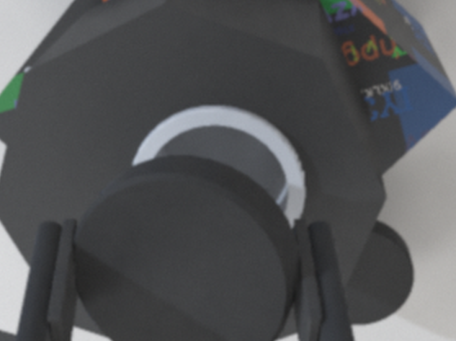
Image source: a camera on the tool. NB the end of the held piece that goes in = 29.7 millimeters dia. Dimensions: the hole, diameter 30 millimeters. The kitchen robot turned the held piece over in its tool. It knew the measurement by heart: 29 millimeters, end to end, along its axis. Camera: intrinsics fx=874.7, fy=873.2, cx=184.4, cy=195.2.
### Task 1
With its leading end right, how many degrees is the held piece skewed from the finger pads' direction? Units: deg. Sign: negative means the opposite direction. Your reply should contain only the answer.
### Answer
16

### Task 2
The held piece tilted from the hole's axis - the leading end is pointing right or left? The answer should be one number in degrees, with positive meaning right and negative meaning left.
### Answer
9

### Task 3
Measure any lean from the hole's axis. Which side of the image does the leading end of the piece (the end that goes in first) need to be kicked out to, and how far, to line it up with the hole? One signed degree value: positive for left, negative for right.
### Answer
9°
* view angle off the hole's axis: 25 degrees
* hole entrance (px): (216,192)
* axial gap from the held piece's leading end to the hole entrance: 1.9 mm
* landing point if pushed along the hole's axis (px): (216,211)
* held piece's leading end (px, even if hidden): (215,215)

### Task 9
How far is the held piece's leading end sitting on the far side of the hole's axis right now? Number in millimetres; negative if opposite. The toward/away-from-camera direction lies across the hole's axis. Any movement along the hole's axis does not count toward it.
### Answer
4.3

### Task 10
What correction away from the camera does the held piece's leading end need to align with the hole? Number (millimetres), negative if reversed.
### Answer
-4.3
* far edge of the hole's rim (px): (202,253)
